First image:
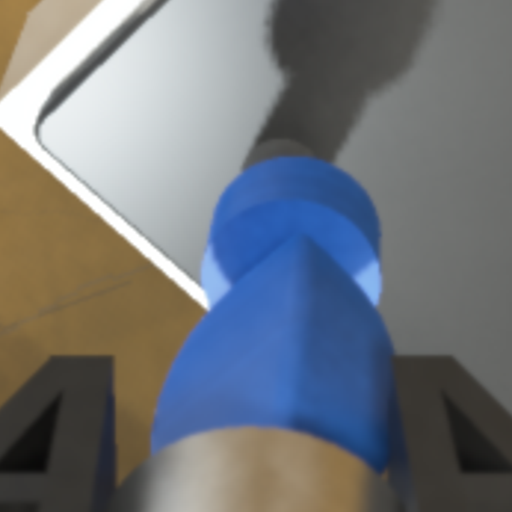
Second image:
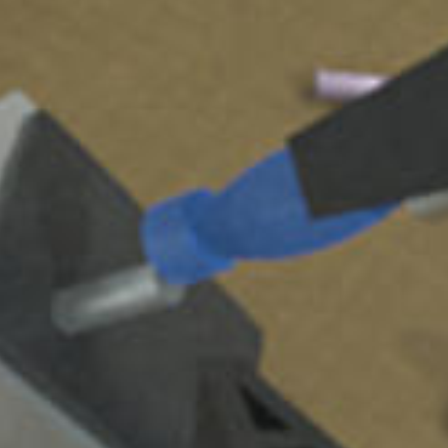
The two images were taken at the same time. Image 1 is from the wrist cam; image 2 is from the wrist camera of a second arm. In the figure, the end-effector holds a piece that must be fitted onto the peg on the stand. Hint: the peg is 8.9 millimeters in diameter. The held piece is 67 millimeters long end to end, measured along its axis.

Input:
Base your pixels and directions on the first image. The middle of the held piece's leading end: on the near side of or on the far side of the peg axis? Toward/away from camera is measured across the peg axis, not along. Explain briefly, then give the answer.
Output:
The first image: leading end at [295, 233], peg at [279, 287]
The second image: leading end at [170, 244], peg at [169, 280]
Let g be the gap along the axis, d the offset away from the first image's camera, and s the offset to the right in the first image
s ≈ 1.6 mm
In the first image it looks -5.1 mm out along the axis: 0.46 g + 0.89 d - 0.01 s = -5.1
In the second image it looks 2.2 mm out along the axis: 0.82 g - 0.02 d + 0.58 s = 2.2
Solving: g = 1.4 mm, d = -6.4 mm
Final answer: Near side

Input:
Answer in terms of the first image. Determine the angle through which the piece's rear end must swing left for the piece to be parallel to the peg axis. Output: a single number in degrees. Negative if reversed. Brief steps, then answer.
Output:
Leading end at [295, 233]
30 mm back along its center line: [277, 394]
If it were straight, that would be at [295, 397]
The difference has a component of 18.2 px left
At about 12.5 px/mm, that's 18.2 / 12.5 = 1.5 mm
Its rear end leans asin(1.5 / 30) = 3° that way, so its leading end points right
Final answer: -3

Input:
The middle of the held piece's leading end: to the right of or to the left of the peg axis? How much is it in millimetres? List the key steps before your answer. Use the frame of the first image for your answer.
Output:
Leading end at [295, 233], peg at [279, 287]
Gap along the axis ≈ 1.4 mm
Pushed straight on, it lands at [295, 226]
Its miss has a component of 16.1 px right
Scale that way ≈ 10.41 px/mm
Offset = 16.1 / 10.41 = 1.5 mm
Final answer: 1.5 mm right

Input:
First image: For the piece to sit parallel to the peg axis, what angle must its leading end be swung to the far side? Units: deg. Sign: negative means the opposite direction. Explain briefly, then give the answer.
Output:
Leading end at [295, 233]
30 mm back along its center line: [277, 394]
If it were straight, that would be at [295, 397]
The difference has a component of 2.6 px to the near side
At about 10.83 px/mm, that's 2.6 / 10.83 = 0.2 mm
Its rear end leans asin(0.2 / 30) = 0° that way
Final answer: 0
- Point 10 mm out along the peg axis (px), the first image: [278, 337]
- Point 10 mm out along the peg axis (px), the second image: [212, 267]
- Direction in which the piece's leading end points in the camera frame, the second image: [-0.67, 0.27, 0.69]
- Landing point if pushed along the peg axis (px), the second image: [164, 246]

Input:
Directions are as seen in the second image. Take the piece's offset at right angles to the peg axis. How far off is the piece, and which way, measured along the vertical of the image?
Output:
6.4 mm toward the top

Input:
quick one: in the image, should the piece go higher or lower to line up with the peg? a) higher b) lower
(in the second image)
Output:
b

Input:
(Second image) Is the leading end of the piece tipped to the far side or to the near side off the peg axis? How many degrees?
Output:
3° to the far side

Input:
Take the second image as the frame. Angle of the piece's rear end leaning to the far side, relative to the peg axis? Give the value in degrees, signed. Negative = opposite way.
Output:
-3
